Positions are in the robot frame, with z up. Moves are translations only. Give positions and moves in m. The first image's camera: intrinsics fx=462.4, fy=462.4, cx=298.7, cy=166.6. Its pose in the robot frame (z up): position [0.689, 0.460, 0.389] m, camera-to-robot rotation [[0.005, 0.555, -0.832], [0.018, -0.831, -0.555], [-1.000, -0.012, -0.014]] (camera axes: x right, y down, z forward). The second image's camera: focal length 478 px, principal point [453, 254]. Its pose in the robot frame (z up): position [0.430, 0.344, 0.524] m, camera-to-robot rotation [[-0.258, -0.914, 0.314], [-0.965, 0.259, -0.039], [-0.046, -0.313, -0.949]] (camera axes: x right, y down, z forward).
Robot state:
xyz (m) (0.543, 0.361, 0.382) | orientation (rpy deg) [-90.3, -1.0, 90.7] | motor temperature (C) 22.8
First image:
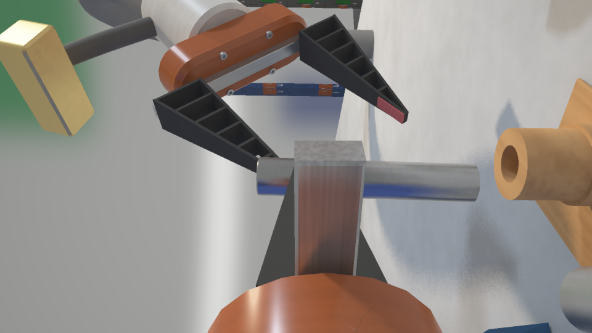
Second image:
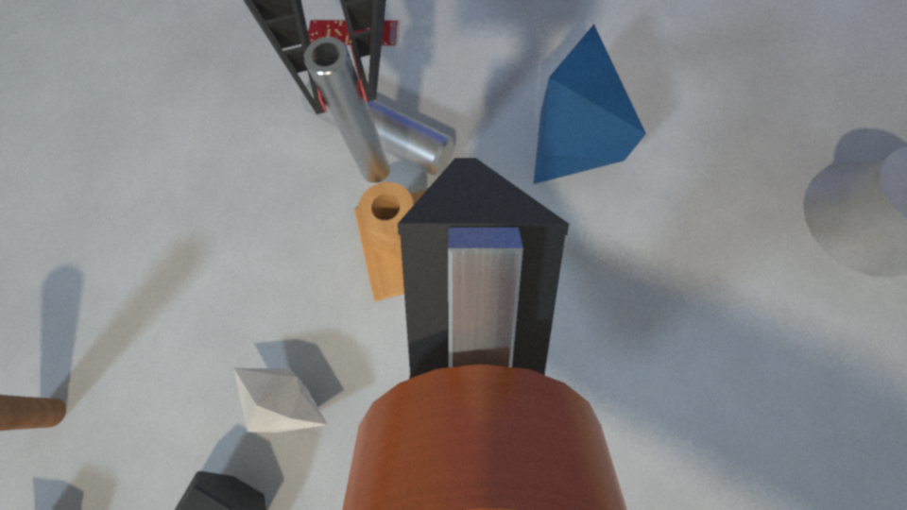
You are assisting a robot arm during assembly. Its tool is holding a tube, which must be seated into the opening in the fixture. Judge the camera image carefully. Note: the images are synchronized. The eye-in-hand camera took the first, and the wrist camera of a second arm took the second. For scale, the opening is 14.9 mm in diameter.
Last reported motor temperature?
22.8 C
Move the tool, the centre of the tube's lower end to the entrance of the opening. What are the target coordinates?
(0.531, 0.362, 0.364)
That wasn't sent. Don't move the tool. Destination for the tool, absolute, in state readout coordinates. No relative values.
(0.543, 0.361, 0.382)
